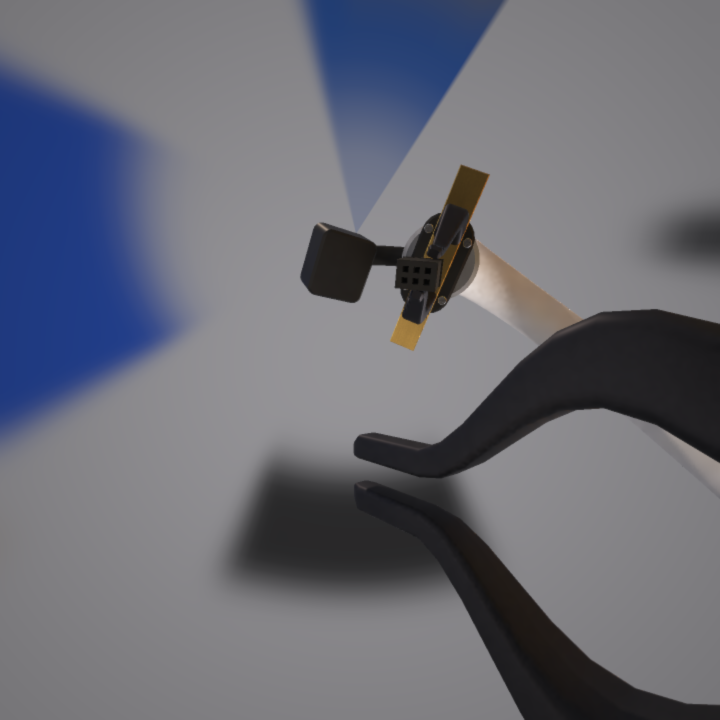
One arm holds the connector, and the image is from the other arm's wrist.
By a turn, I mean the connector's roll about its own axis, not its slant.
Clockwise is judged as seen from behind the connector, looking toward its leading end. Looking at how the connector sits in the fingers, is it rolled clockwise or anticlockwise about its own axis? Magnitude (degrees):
clockwise, 16.3°
